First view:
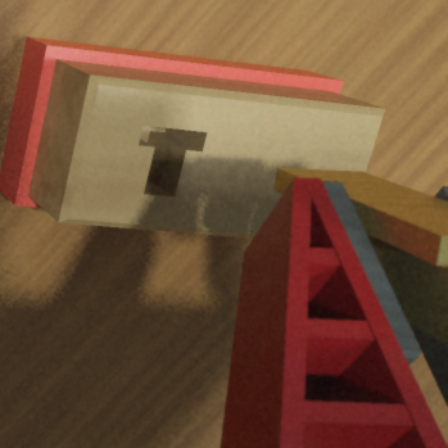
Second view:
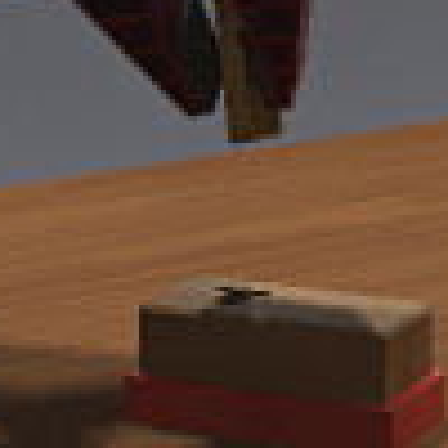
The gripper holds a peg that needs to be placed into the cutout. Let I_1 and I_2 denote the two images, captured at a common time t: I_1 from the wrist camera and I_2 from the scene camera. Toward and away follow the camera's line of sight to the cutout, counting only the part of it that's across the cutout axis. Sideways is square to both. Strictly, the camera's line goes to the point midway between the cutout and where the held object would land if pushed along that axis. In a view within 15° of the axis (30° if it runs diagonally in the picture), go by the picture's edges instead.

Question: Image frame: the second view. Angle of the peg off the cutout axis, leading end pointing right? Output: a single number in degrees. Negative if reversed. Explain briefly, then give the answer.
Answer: Leading end at (250, 141)
20 mm back along its center line: (239, 35)
If it were straight, that would be at (250, 36)
The difference has a component of 11.7 px left
At about 5.33 px/mm, that's 11.7 / 5.33 = 2.2 mm
Its rear end leans asin(2.2 / 20) = 6° that way, so its leading end points right
=> 6
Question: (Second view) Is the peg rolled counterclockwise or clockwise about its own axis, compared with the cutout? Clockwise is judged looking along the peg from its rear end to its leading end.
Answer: counterclockwise
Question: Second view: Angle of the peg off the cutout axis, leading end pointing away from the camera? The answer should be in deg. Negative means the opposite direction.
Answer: -8
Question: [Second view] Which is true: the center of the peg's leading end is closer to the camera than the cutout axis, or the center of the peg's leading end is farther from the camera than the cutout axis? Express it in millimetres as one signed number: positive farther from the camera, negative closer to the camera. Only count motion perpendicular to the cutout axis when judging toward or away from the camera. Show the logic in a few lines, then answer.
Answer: The second view: leading end at (250, 141), cutout at (235, 296)
The first view: leading end at (310, 210), cutout at (167, 162)
Let g be the gap along the axis, d the offset away from the second view's camera, and s the offset to the right in the second view
s ≈ 2.9 mm
In the second view it looks 29.4 mm out along the axis: 0.96 g + 0.27 d = 29.4
In the first view it looks 17.0 mm out along the axis: 0.56 g - 0.6 d + 0.58 s = 17.0
Solving: g = 29.9 mm, d = 2.4 mm
=> 2.4
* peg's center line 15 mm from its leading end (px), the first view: (387, 246)
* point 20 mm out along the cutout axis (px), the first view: (243, 206)
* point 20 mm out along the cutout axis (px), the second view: (235, 194)
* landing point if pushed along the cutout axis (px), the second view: (250, 293)
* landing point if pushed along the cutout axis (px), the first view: (182, 143)
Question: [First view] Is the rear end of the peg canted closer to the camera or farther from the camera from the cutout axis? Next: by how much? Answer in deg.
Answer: 10° closer
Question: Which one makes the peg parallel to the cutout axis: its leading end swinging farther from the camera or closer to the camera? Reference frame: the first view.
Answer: closer
